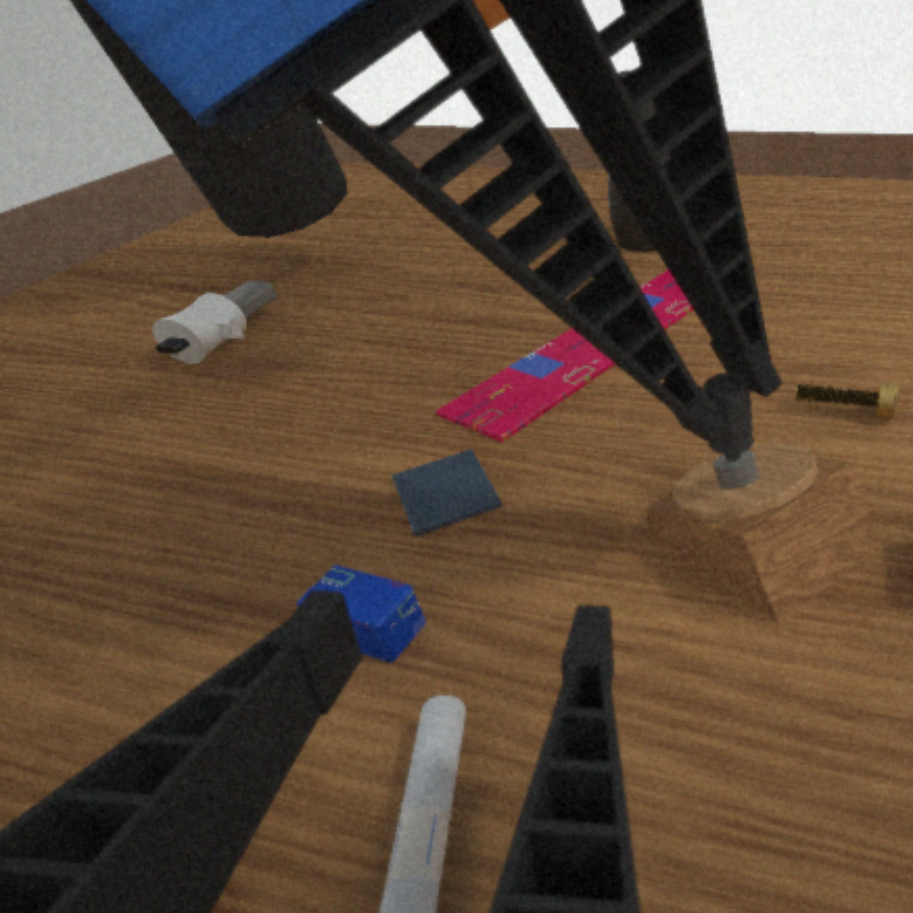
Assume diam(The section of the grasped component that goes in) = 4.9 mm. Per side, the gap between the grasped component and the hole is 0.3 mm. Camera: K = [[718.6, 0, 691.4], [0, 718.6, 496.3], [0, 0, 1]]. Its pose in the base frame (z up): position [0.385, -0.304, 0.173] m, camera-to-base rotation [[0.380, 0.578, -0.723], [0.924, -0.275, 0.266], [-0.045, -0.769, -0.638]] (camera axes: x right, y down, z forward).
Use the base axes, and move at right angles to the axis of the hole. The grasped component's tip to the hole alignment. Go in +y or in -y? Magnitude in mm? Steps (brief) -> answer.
Move right ≈ 0.1 mm, along [0.26, 0.94, 0.21]
Move away from the camera ≈ 4.9 mm, along [-0.91, 0.31, -0.28]
y: 0.1 × 0.94 + 4.9 × 0.31 = 1.6 mm
Answer: +y, 1.6 mm
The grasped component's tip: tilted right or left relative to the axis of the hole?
left
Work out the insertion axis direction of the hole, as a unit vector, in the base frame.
[0.32, 0.12, -0.94]
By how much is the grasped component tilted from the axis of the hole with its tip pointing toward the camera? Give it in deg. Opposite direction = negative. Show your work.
If it were straight, the grasped component would be seen about 69° from end-on
It's seen about 52° from end-on
Its back end leans 69 - 52 = 17° toward the camera, so its tip points away from the camera
Answer: -17
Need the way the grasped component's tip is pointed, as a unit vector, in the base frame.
[0.00, 0.06, -1.00]
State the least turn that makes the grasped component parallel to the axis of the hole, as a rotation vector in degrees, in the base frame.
[3, -19, -1]
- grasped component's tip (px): (732, 456)
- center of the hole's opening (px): (733, 458)
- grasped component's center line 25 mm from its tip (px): (726, 391)
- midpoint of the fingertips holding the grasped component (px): (731, 406)
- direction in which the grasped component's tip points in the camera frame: [0.10, 0.75, 0.66]
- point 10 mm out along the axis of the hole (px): (725, 431)
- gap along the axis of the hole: 2.8 mm
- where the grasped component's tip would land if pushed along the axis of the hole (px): (734, 463)
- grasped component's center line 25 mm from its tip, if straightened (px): (711, 383)
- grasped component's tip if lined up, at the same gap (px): (730, 450)
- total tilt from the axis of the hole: 19°
